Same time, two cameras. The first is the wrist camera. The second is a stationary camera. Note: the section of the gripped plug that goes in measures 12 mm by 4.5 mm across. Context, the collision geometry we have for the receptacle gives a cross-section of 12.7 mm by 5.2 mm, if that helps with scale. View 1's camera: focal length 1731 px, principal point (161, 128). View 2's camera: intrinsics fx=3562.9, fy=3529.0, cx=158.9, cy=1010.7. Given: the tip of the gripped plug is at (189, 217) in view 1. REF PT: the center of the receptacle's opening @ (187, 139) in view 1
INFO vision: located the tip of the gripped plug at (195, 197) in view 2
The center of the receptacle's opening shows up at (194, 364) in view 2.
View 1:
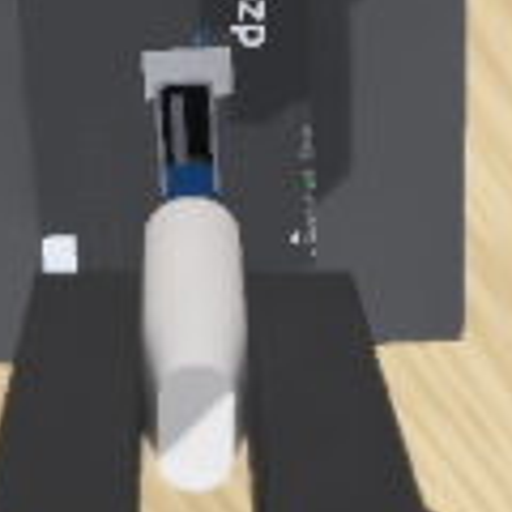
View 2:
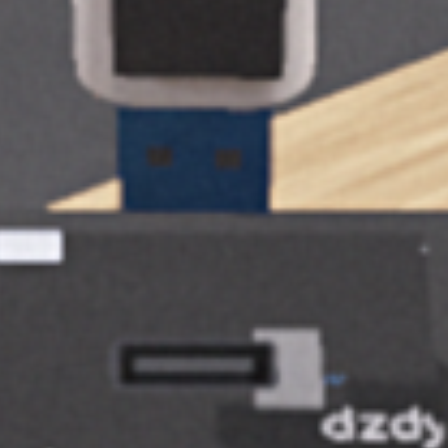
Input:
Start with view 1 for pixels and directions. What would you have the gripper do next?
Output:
Roll the gripped plug 4° counterclockwise, as seen from its back end. Then slide it straight in.
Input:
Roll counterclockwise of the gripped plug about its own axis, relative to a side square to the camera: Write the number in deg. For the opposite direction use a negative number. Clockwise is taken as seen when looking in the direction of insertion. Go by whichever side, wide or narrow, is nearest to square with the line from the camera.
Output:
-2
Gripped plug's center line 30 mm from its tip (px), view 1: (194, 392)
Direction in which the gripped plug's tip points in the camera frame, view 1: [0.00, -0.44, 0.90]
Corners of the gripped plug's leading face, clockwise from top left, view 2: (121, 177), (272, 180), (271, 217), (118, 214)
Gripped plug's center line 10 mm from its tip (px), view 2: (195, 94)
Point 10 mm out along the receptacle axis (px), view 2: (197, 272)
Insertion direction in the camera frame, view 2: [-0.01, 0.61, 0.79]
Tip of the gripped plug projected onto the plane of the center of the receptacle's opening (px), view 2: (190, 364)
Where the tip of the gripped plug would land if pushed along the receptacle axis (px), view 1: (187, 142)
